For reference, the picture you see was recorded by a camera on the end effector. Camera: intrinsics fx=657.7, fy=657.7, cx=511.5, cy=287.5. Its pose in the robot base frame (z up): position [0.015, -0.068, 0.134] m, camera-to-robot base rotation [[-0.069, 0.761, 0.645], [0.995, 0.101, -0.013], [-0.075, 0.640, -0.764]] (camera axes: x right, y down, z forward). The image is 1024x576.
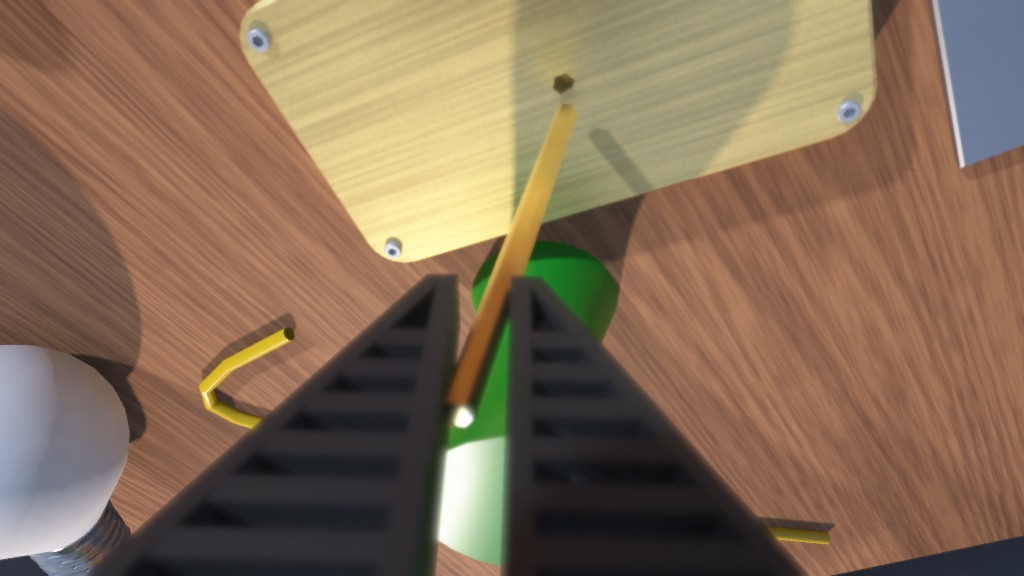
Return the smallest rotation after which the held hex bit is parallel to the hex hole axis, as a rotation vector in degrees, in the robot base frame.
[-9, -2, 0]

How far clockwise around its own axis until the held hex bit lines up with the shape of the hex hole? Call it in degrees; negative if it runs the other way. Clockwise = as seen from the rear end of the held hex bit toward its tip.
-23

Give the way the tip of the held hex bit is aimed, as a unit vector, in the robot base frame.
[-0.03, 0.15, -0.99]

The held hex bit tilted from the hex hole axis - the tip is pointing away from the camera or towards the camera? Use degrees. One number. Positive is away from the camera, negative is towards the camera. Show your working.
If it were straight, the held hex bit would be seen about 25° from end-on
It's seen about 27° from end-on
Its rear end leans 27 - 25 = 2° away from the camera, so its tip points towards the camera
Answer: -2

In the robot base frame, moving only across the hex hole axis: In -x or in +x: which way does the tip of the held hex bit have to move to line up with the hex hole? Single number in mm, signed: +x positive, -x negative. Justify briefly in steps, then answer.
Move right ≈ -0.7 mm, along [-0.09, 1.00, 0.00]
Move away from the camera ≈ -3.5 mm, along [1.00, 0.09, 0.00]
x: -0.7 × -0.09 + -3.5 × 1.0 = -3.4 mm
Answer: -3.4

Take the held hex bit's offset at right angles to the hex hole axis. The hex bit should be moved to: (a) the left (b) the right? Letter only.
a

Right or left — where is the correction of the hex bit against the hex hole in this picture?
Left

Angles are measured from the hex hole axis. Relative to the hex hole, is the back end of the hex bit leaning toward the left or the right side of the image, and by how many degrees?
Toward the left side, 9 degrees

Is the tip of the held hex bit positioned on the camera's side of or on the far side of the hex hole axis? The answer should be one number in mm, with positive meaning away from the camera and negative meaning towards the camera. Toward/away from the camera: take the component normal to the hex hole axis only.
+3.5

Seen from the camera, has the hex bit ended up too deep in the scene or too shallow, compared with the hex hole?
Too deep

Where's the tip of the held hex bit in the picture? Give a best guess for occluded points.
(566, 112)

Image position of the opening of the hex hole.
(563, 84)

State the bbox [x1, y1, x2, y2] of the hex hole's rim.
[553, 73, 574, 95]

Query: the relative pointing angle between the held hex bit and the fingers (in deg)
12

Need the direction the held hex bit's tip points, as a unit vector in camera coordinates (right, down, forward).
[0.23, -0.64, 0.73]

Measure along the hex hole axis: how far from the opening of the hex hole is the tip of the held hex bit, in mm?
4.6 mm

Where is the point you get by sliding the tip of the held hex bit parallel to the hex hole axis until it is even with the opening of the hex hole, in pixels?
(567, 101)

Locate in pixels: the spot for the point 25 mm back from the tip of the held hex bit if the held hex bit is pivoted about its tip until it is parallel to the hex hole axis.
(565, 181)
